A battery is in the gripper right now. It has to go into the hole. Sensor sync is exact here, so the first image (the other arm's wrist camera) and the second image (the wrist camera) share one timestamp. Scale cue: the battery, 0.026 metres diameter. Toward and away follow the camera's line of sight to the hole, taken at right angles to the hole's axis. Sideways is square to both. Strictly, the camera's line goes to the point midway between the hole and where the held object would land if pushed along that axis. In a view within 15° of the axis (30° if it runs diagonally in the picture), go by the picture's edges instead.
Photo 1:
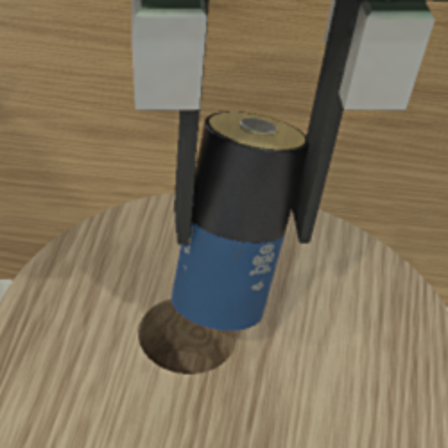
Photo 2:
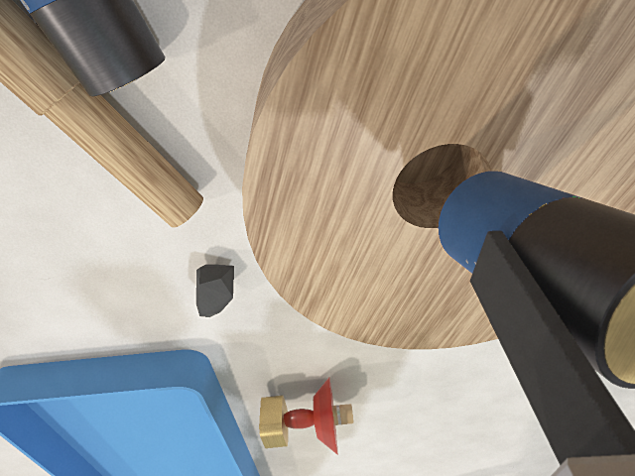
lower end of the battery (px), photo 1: (217, 305)
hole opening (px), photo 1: (187, 334)
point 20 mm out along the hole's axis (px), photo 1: (191, 288)
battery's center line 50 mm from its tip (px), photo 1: (257, 129)
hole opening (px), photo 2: (441, 189)
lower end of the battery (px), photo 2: (483, 219)
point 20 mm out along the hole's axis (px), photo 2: (464, 231)
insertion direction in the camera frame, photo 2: [-0.05, -0.63, 0.78]
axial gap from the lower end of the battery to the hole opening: 14 mm
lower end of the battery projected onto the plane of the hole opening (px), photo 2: (465, 191)
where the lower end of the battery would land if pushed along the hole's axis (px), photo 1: (212, 336)
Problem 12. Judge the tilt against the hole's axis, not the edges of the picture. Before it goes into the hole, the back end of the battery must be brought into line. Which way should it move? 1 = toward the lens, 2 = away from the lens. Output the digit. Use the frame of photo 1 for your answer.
1
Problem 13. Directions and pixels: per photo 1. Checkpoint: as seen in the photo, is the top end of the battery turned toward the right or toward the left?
right
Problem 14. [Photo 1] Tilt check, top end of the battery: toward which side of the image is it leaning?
Right
